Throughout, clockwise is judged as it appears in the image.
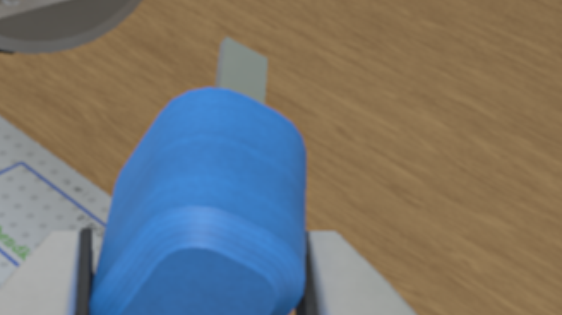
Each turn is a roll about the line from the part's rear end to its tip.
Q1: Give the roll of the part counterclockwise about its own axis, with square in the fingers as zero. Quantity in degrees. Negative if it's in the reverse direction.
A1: -28
